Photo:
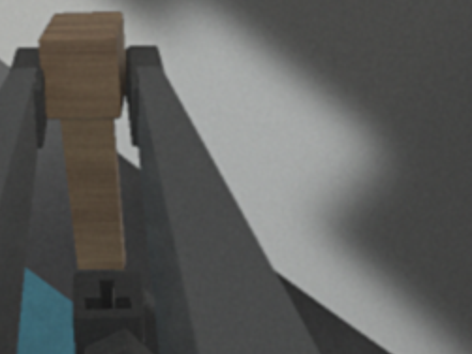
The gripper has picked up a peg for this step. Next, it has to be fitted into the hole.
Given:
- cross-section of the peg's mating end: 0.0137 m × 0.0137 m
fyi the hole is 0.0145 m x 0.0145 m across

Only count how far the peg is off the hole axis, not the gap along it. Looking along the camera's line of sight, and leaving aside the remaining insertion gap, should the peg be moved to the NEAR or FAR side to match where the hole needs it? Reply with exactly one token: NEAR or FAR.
FAR

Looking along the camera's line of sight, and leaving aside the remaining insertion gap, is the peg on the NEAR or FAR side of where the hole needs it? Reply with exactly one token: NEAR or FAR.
NEAR

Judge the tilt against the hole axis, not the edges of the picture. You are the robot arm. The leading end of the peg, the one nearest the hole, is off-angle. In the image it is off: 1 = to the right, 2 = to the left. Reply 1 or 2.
1

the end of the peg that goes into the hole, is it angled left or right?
right

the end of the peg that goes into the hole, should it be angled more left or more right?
left

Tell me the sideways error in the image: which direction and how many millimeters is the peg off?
Left, 1.0 mm

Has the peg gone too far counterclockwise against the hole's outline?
No

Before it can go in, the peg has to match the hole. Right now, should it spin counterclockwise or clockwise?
counterclockwise

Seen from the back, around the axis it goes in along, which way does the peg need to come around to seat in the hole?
Counterclockwise
